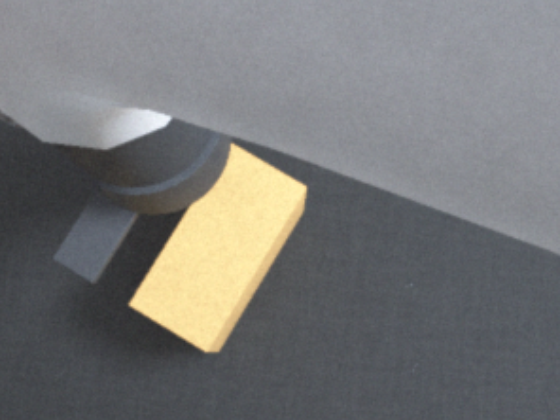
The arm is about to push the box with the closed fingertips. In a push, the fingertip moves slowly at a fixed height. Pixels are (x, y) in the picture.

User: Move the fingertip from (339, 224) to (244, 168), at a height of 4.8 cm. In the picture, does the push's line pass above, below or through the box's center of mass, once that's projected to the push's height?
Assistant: Above it

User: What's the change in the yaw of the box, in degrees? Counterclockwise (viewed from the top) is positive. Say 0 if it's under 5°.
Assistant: 35
